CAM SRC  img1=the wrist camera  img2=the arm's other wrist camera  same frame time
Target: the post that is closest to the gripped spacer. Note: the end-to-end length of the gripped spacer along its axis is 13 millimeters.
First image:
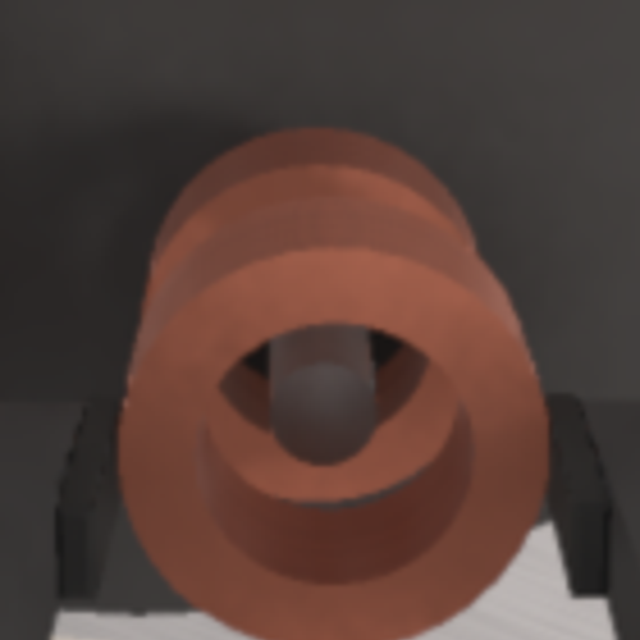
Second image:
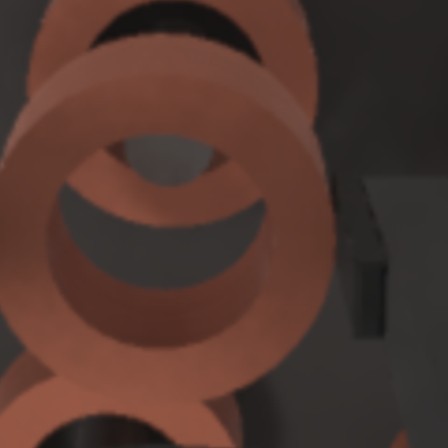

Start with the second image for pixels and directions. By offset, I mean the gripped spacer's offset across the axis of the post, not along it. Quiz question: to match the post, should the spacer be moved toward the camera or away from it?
Toward it
